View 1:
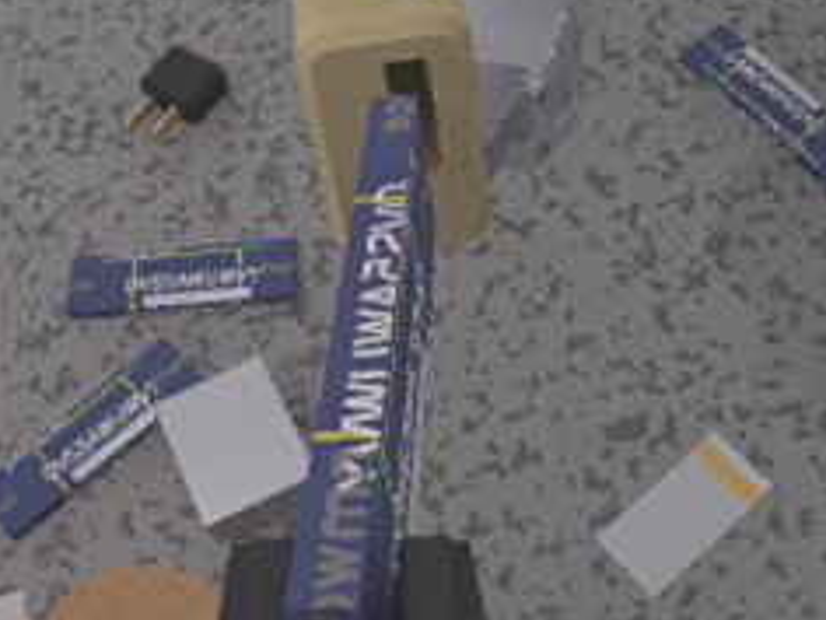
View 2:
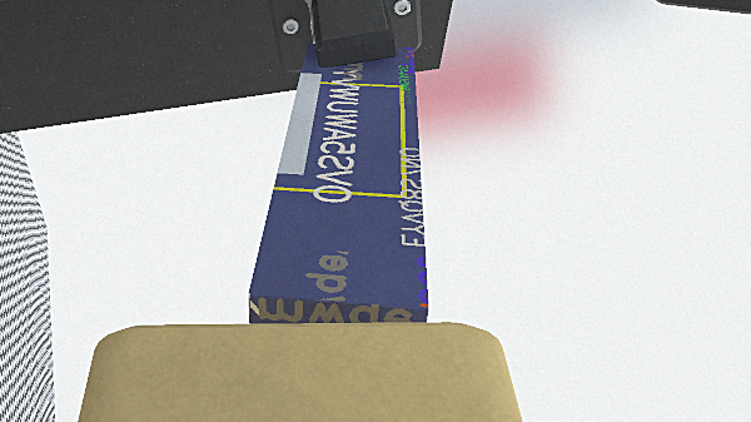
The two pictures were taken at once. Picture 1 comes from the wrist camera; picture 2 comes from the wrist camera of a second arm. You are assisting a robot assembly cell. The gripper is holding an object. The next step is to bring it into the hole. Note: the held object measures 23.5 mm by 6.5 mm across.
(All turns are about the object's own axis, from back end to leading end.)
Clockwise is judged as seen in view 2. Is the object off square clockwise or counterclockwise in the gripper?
clockwise

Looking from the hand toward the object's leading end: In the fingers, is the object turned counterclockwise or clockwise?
counterclockwise

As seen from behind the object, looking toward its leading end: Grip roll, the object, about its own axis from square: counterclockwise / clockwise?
counterclockwise

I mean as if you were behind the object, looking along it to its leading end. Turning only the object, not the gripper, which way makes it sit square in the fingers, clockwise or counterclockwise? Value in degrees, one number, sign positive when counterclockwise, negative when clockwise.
-9

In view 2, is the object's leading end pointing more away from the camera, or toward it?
toward
